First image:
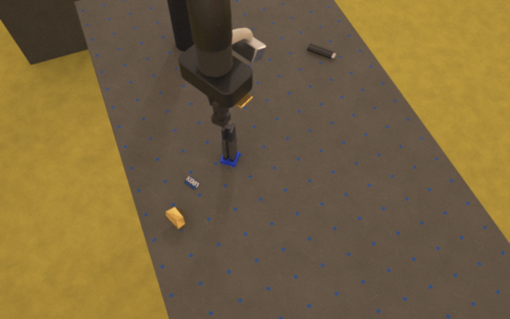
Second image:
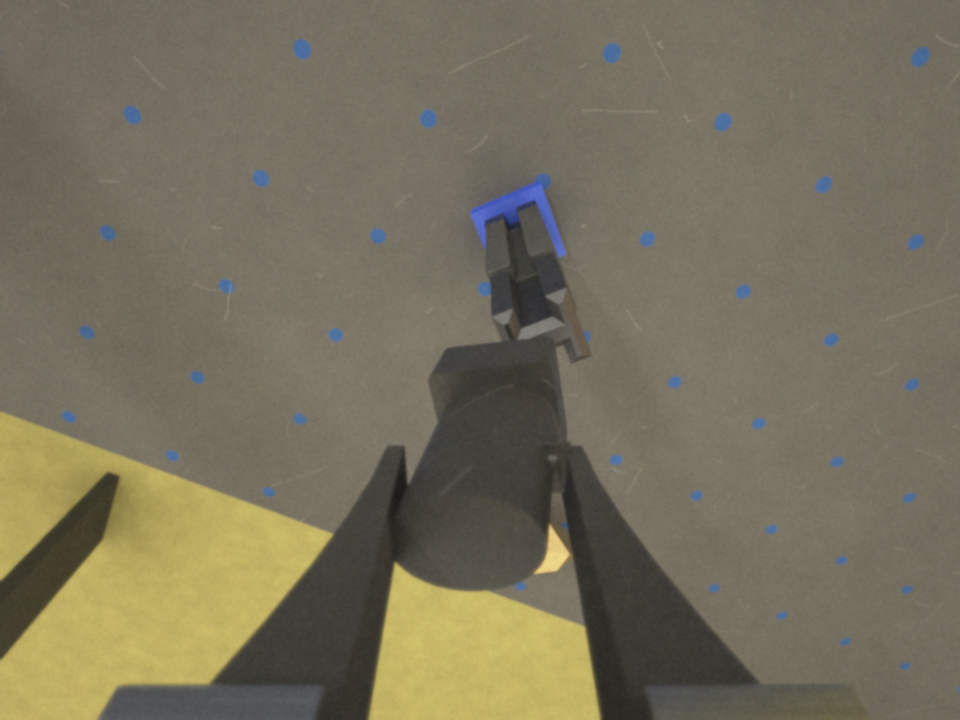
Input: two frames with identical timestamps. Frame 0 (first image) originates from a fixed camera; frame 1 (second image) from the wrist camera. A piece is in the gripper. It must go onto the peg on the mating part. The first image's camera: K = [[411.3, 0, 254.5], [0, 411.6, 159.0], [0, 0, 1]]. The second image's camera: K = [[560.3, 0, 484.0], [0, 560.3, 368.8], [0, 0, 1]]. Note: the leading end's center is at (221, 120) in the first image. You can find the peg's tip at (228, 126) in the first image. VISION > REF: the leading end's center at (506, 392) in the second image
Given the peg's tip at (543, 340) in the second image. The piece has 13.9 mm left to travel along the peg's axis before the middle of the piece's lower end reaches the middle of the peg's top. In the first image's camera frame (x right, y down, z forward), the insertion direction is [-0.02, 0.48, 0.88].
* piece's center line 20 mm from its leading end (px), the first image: (219, 111)
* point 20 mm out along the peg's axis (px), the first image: (227, 119)
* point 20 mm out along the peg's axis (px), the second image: (553, 383)
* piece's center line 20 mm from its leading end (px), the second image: (492, 444)
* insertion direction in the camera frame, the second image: [0.00, -0.45, 0.89]
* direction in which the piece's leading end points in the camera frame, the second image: [0.16, -0.40, 0.90]
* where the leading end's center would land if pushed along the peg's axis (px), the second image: (504, 362)
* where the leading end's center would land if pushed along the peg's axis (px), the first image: (221, 125)

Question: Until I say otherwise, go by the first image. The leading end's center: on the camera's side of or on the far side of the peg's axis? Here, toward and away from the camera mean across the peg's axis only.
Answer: far side

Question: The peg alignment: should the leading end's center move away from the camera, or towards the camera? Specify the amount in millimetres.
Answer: 2.3 mm towards

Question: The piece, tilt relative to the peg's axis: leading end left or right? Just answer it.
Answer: right

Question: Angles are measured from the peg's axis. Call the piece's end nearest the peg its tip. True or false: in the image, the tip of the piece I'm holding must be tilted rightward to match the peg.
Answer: False

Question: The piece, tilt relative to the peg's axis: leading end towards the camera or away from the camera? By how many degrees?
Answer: 8.2° towards

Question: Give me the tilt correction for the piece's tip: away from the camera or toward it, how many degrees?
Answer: Away from the camera, 8.2°

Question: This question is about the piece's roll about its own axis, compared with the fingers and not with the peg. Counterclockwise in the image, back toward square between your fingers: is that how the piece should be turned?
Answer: No

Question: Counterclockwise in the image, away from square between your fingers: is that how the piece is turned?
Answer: Yes

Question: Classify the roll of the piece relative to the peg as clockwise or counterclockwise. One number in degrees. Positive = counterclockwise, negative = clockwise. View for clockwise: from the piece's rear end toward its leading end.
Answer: -12.2

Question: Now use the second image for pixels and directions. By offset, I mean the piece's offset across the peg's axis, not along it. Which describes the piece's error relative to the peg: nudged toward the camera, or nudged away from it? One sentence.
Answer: It's nudged away from the camera.

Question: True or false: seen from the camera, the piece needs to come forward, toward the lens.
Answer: True
